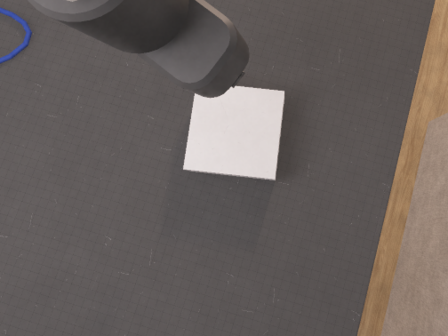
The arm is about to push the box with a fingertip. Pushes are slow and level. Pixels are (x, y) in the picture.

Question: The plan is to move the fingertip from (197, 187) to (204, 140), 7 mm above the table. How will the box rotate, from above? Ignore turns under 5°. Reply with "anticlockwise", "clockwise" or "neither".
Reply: clockwise
